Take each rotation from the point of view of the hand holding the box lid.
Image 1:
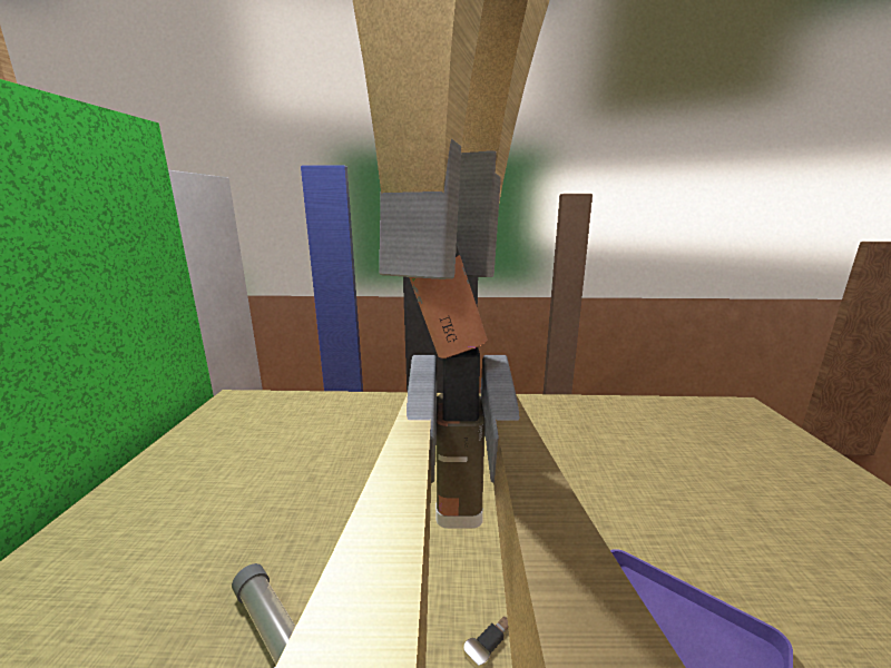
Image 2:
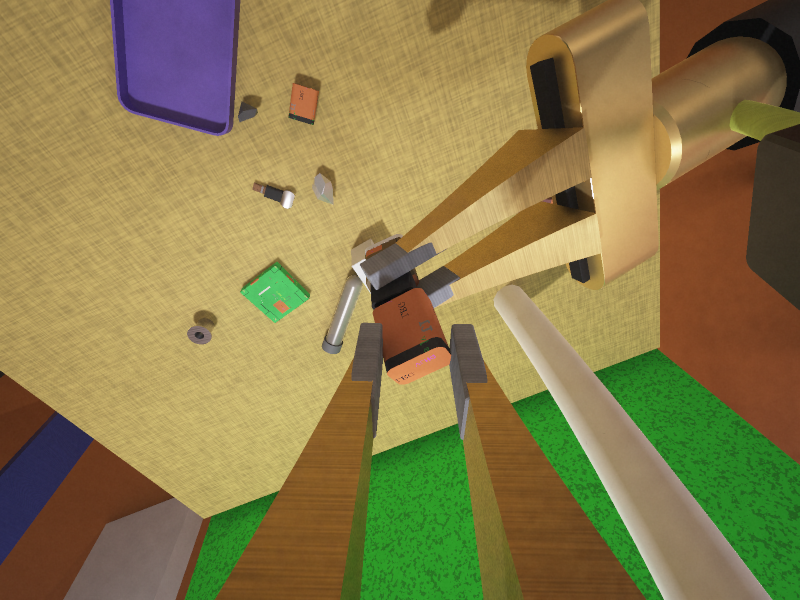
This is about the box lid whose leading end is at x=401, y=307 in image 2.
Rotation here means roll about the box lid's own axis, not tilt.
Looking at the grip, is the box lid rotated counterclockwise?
yes

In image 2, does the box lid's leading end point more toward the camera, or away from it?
away

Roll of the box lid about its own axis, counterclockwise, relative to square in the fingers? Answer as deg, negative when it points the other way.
26.4
